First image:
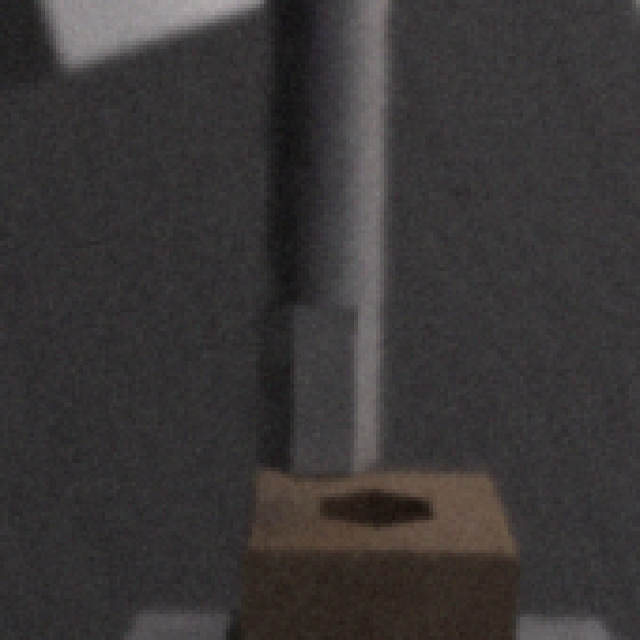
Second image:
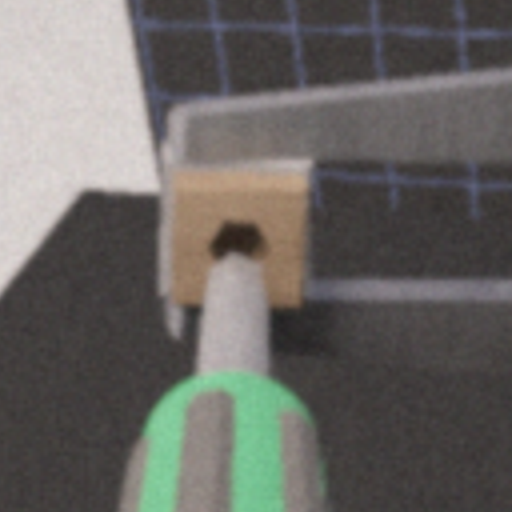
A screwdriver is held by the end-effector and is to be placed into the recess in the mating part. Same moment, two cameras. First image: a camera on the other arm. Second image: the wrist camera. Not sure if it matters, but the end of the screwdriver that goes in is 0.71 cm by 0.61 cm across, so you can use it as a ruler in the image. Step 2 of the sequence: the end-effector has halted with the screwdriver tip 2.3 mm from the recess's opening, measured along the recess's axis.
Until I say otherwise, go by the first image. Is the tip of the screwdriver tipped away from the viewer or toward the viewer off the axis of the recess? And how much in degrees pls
2 deg toward
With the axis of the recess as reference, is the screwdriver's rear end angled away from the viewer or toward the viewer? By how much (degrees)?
2 deg away
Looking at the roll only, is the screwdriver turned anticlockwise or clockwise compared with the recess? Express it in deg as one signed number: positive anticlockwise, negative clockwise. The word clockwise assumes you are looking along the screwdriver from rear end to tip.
-24
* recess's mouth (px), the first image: (375, 508)
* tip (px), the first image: (317, 468)
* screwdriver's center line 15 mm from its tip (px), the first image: (321, 212)
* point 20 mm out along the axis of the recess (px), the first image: (383, 167)
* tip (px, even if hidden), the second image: (236, 280)
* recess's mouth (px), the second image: (238, 247)
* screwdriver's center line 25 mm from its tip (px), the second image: (234, 336)
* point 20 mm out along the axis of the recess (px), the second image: (245, 288)
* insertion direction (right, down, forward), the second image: [0.03, -0.23, 0.97]
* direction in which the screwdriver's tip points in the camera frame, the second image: [0.07, -0.23, 0.97]
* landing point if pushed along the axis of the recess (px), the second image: (235, 275)
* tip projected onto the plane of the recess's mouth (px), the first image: (316, 505)
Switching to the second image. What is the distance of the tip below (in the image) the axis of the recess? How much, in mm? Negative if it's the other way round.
3.5
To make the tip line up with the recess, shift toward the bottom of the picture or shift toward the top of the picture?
up
